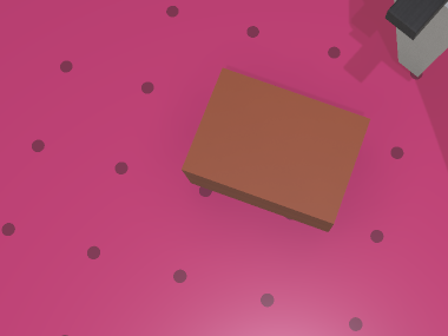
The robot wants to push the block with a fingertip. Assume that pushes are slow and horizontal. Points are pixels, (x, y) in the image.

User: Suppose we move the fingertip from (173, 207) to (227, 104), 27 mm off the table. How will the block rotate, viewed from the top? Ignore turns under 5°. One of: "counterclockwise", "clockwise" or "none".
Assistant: clockwise
